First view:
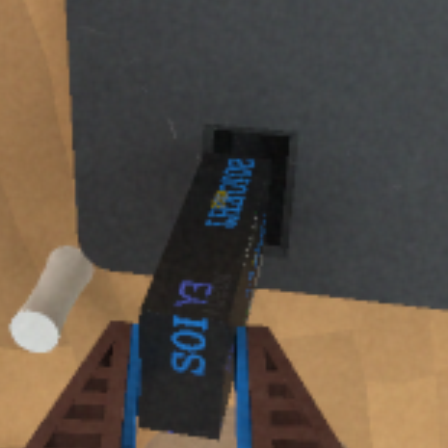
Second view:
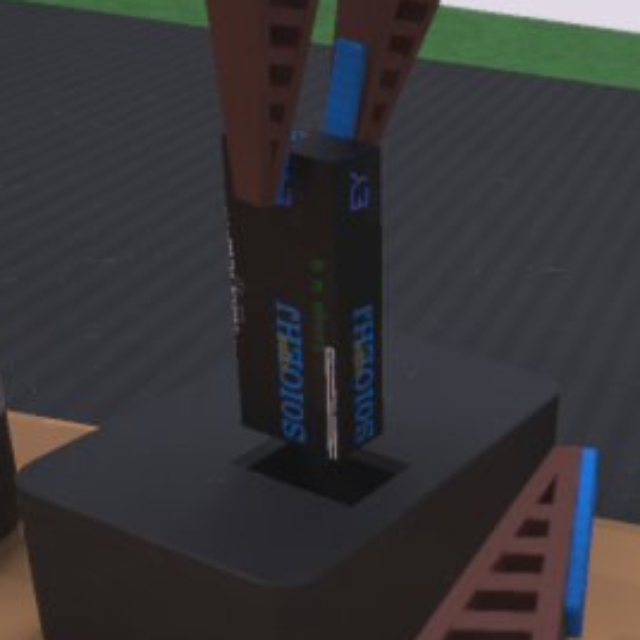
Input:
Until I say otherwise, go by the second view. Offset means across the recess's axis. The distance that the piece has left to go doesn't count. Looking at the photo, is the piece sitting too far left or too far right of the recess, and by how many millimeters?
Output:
Too far left, 1 mm
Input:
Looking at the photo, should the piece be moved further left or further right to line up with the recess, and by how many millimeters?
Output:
Further right, 1 mm
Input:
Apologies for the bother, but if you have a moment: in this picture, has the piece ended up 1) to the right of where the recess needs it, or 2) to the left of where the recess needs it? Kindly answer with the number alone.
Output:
2
